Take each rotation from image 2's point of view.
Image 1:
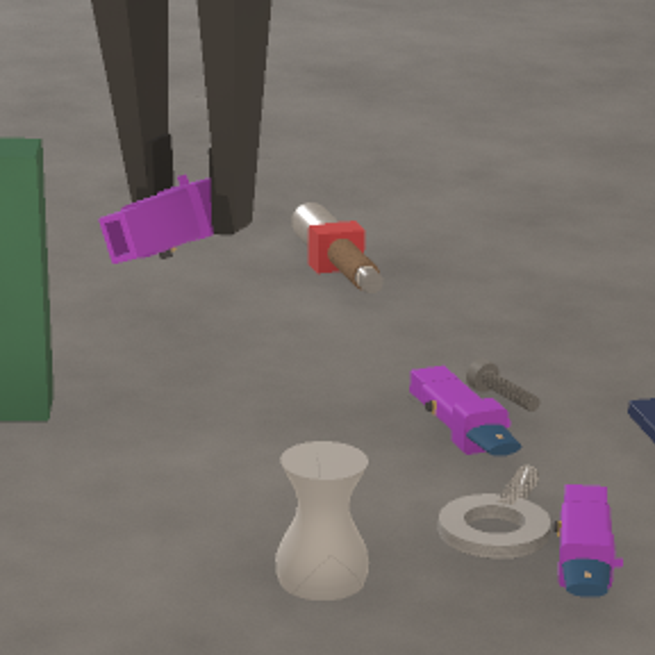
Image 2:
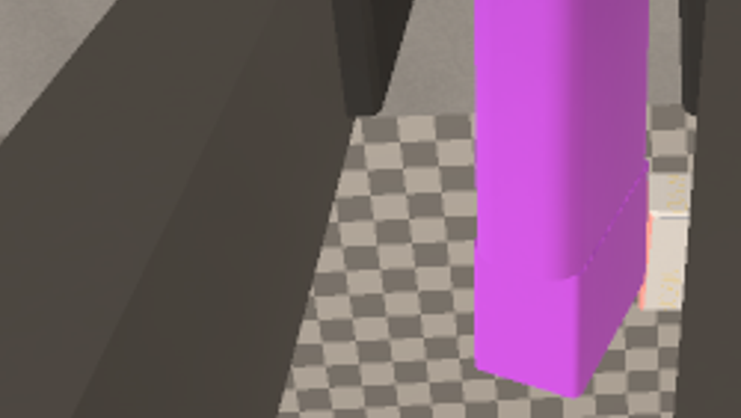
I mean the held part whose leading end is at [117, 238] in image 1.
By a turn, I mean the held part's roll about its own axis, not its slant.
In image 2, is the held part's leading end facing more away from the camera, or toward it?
away

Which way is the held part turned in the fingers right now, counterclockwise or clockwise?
clockwise
